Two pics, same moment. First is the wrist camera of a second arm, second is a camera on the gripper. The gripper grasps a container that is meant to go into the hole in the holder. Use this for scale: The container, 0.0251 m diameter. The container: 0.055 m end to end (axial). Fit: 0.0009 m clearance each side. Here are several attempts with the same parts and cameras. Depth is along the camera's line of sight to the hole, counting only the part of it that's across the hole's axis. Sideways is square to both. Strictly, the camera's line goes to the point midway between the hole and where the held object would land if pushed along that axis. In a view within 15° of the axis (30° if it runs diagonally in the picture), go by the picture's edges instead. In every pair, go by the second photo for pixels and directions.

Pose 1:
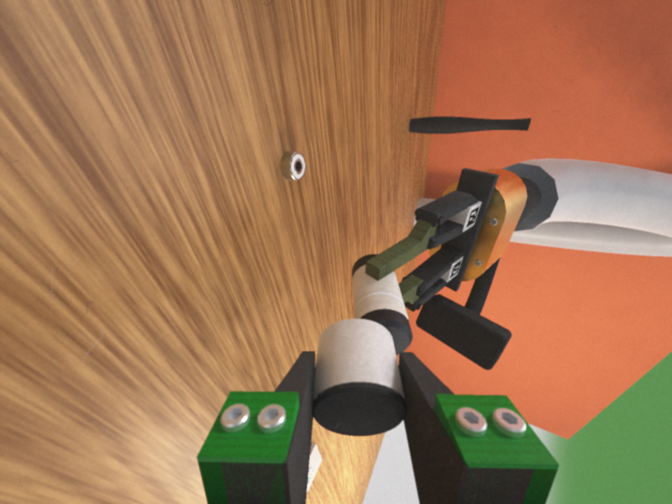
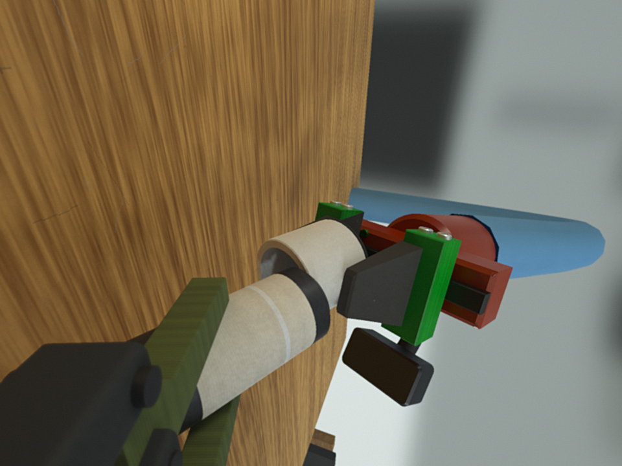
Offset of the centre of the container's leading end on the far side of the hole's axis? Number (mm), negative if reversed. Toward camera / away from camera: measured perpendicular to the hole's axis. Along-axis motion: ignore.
-9
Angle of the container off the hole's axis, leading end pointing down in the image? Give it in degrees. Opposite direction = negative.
0.0
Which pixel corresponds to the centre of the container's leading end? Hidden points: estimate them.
(307, 300)
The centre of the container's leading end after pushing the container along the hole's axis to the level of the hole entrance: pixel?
(307, 300)

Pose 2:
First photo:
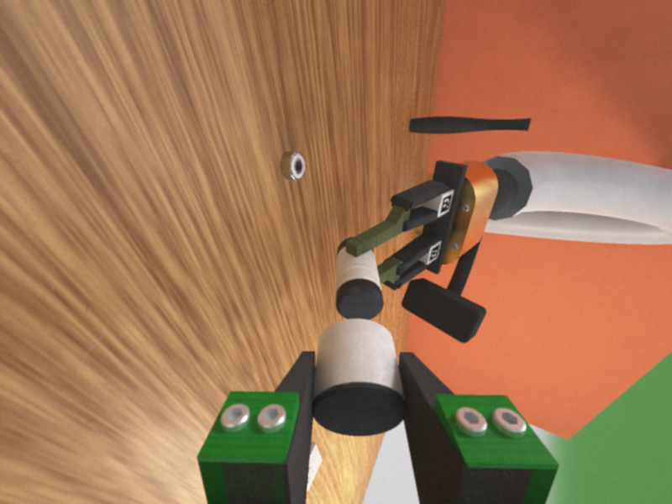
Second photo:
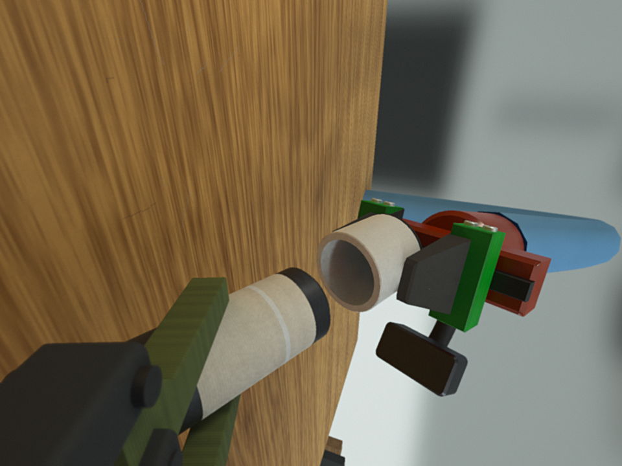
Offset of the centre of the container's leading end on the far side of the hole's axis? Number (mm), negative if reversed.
-3
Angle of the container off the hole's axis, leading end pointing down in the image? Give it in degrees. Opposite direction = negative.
0.0
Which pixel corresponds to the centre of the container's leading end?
(307, 300)
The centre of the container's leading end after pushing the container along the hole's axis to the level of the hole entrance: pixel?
(352, 275)

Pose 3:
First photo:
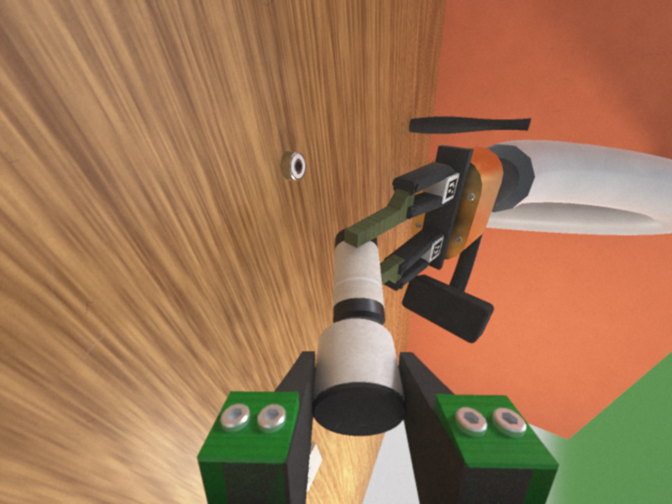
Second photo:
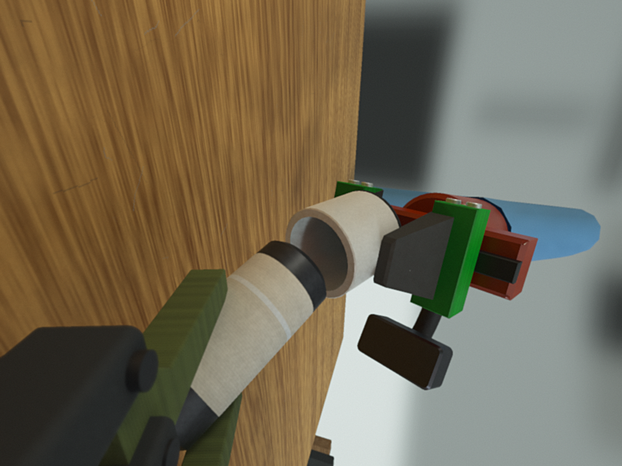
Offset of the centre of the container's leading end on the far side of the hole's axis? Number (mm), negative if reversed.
-2
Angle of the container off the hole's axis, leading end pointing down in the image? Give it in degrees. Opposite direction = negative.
-16.0
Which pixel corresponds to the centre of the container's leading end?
(299, 268)
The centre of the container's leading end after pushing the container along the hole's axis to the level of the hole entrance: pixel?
(321, 256)

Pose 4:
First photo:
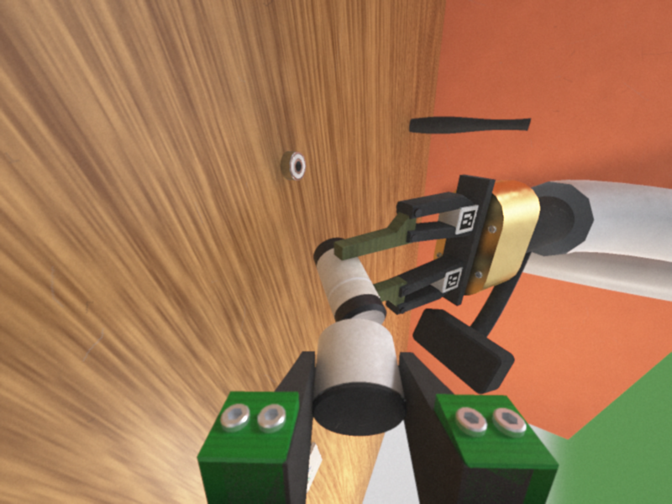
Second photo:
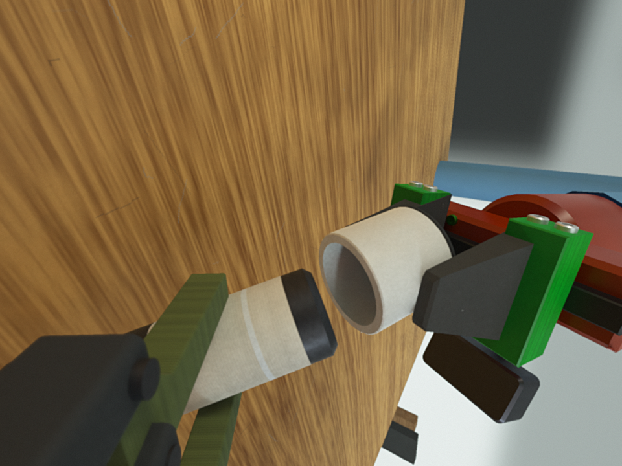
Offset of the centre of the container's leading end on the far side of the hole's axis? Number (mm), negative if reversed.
-4
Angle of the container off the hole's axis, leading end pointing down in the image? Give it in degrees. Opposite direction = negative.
+5.0
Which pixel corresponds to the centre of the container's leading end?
(323, 307)
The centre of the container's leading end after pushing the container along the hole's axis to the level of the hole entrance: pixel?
(356, 291)
